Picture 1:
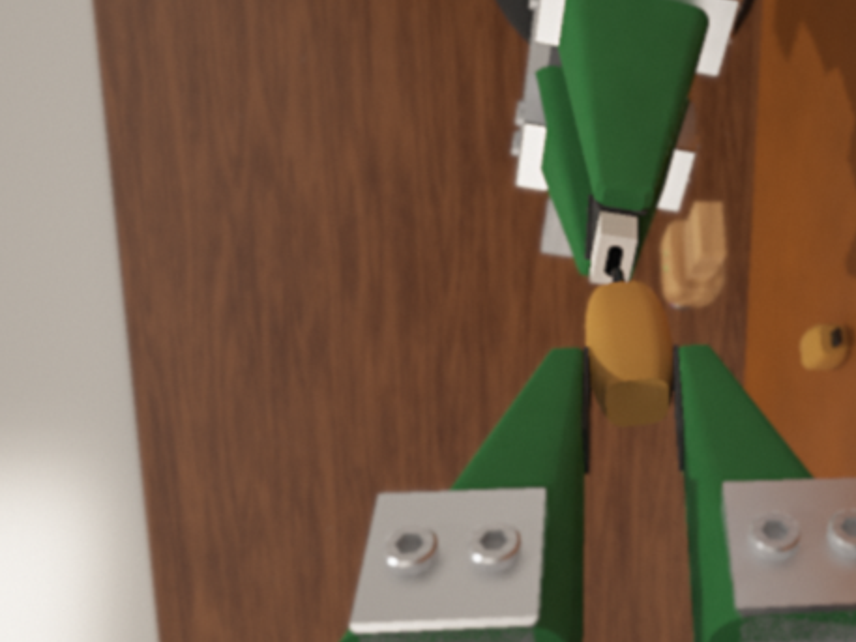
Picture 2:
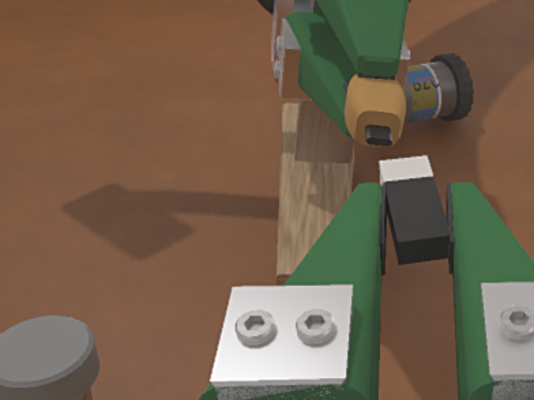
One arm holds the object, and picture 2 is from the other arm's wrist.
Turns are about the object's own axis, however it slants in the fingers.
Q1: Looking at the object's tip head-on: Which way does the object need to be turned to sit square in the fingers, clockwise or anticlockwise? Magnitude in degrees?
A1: 0 degrees
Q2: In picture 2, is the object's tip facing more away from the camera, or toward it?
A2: toward
